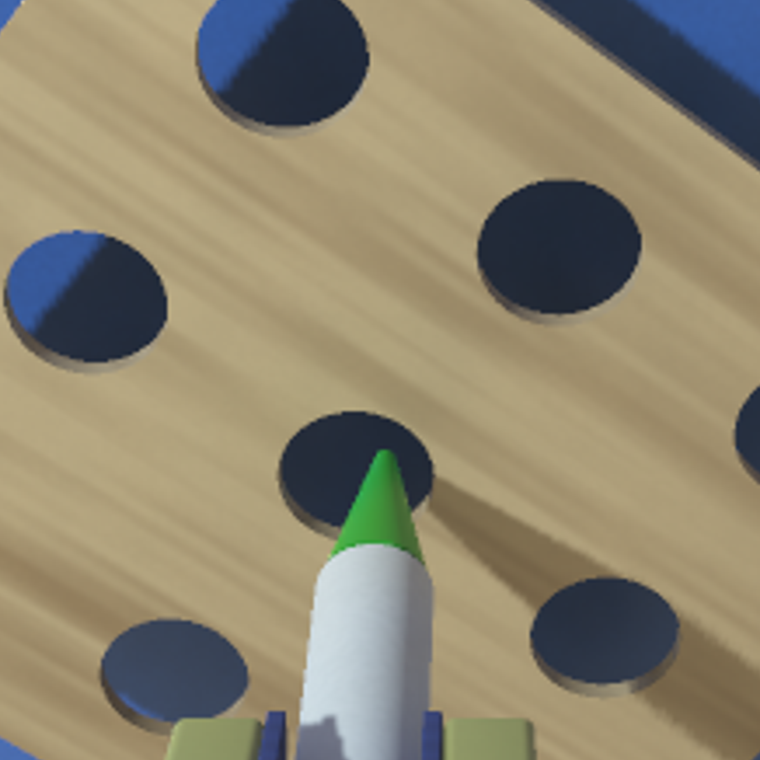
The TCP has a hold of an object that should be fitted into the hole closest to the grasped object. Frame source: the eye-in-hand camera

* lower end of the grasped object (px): (385, 458)
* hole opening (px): (356, 478)
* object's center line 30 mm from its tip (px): (365, 707)
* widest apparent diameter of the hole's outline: 157 px
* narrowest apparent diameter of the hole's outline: 130 px
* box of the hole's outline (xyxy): [277, 411, 435, 542]
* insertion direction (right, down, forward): [0.01, -0.46, 0.89]
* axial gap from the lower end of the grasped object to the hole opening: 0.2 mm
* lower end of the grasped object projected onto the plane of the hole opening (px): (385, 457)
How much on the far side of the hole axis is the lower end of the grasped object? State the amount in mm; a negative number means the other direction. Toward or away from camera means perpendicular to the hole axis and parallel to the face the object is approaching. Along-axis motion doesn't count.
-2.2
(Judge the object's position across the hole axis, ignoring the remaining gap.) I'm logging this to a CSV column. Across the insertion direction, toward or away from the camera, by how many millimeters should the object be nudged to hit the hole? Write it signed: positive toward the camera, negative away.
-2.2
